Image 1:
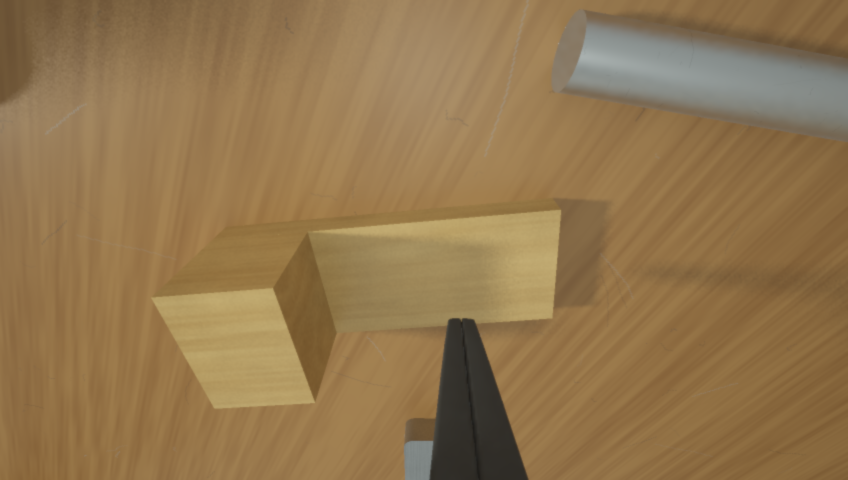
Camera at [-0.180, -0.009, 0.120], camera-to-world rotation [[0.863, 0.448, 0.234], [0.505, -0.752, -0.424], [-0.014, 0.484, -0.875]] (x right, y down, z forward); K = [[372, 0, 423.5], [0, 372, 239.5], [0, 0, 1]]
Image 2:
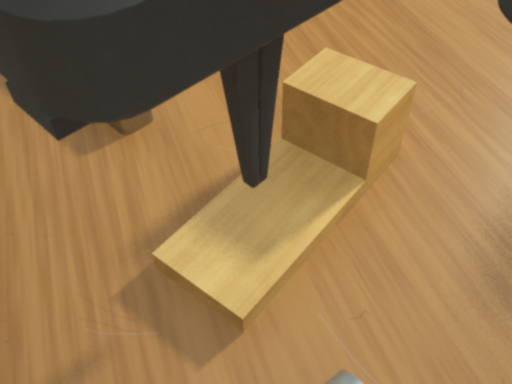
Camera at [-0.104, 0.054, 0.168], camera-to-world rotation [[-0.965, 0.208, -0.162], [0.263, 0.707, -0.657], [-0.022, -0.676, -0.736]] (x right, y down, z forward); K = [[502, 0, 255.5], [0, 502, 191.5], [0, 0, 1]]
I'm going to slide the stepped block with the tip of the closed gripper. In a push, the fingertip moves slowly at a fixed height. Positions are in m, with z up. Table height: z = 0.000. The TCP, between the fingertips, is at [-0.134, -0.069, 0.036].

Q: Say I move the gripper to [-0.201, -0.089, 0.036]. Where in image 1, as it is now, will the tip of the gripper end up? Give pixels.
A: [217, 277]

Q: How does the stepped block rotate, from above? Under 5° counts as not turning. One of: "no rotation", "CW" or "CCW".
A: CCW

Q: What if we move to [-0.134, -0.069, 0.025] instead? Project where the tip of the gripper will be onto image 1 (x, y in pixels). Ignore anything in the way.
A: [458, 301]

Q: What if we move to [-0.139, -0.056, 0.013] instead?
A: [463, 247]

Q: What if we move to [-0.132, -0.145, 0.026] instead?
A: [361, 433]

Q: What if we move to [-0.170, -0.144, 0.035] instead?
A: [261, 420]
